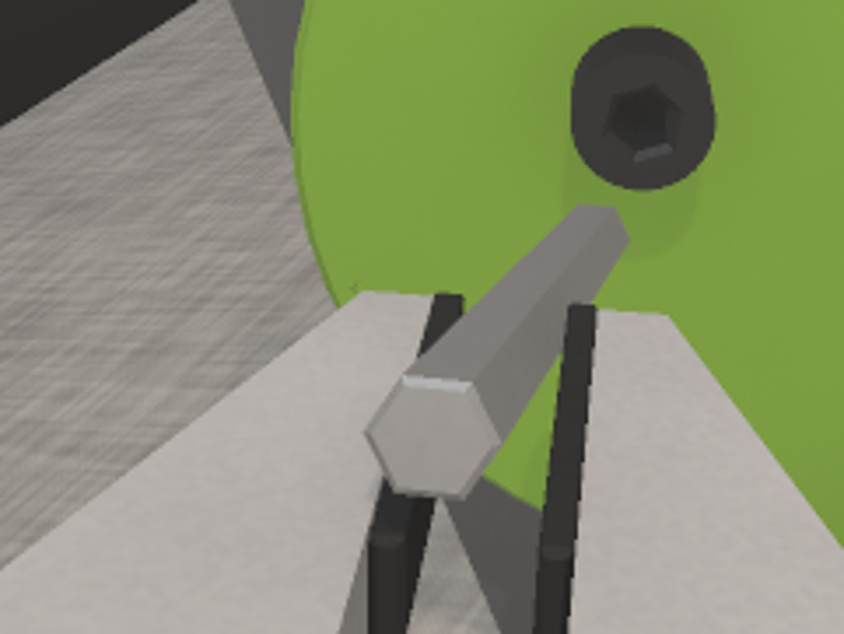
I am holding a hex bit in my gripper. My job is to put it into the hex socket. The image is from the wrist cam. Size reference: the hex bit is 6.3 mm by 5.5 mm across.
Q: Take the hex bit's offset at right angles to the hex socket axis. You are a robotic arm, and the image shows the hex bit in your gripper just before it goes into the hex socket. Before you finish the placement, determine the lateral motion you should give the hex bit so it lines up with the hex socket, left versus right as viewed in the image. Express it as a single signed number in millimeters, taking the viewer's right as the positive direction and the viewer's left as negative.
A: +5 mm
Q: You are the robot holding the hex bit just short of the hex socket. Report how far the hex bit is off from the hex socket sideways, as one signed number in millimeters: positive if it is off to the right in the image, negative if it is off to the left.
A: -5 mm
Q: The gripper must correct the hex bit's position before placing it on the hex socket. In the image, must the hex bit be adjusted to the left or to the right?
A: To the right
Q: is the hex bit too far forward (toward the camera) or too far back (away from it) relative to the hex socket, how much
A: too far back, 2 mm
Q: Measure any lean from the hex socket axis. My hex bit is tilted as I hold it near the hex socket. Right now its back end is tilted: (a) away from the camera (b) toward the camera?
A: b
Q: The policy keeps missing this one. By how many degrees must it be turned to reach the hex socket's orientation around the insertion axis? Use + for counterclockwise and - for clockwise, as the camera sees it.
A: 21°
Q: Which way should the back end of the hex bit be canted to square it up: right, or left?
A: It should be canted right.
